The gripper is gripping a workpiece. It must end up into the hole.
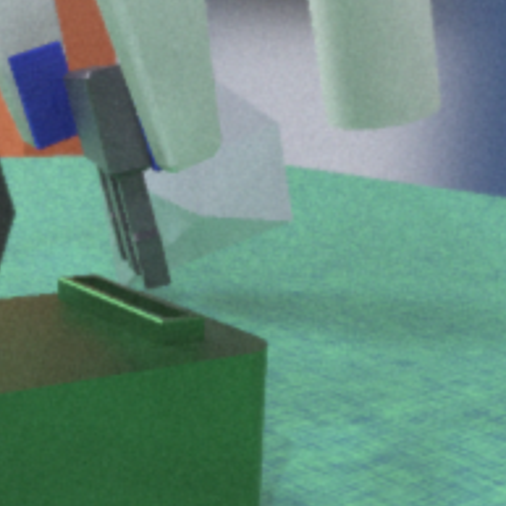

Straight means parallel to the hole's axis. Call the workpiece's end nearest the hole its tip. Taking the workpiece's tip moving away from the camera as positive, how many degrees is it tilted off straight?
1.6°
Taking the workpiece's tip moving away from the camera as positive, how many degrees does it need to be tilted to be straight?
-1.6°
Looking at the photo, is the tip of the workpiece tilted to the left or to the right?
To the right.
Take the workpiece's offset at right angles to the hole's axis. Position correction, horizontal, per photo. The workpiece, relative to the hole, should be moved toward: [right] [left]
Left
